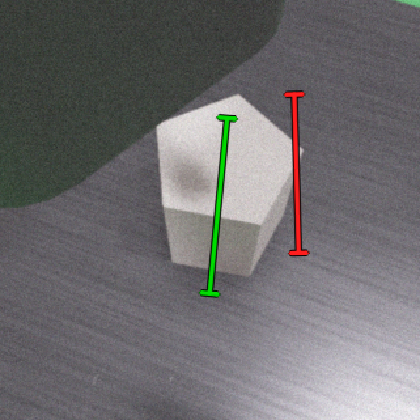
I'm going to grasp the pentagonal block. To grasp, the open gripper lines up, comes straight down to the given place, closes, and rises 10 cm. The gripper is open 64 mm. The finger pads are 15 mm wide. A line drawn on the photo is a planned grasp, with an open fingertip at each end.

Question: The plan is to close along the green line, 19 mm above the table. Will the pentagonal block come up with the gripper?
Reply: Yes
